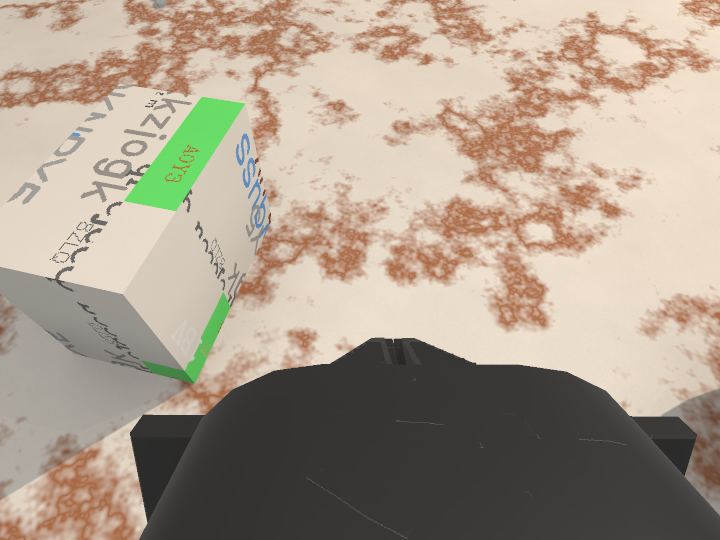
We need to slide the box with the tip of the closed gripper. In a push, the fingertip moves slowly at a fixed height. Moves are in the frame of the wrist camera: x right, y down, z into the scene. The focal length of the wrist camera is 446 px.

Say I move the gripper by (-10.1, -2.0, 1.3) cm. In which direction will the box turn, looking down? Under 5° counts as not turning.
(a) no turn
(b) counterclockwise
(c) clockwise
c

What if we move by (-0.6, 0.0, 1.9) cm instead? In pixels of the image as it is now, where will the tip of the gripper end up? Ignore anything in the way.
(371, 340)

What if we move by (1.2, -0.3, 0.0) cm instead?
(433, 342)
